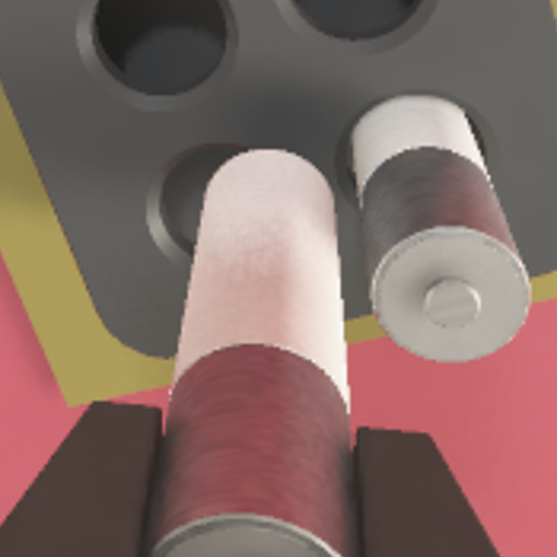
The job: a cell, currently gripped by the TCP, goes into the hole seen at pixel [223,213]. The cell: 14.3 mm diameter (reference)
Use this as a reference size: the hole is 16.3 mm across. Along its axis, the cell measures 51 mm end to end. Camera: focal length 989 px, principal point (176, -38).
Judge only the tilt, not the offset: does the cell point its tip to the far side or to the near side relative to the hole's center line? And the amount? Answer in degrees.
0°
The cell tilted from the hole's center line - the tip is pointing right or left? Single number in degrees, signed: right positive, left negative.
0
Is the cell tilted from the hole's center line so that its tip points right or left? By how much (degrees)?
0°
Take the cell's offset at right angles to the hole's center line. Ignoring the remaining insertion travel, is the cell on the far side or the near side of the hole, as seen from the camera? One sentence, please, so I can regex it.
It is on the near side.
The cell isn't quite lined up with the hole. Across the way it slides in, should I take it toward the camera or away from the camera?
away
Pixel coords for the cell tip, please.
(269, 206)
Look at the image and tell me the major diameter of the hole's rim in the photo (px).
133
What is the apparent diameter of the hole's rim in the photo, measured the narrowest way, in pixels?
117
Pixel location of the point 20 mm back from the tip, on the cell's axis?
(263, 317)
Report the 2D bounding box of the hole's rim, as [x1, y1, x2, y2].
[157, 153, 290, 271]
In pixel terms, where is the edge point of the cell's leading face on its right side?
(333, 214)
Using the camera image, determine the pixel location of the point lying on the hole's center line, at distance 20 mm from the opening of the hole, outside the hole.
(209, 313)
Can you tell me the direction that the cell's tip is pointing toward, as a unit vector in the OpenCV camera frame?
[0.12, -0.27, 0.96]
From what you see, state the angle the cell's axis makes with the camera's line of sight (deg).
29
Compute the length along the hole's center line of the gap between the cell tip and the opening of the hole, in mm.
9.4
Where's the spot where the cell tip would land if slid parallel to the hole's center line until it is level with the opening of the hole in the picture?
(271, 167)
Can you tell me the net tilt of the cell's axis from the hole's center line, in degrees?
0
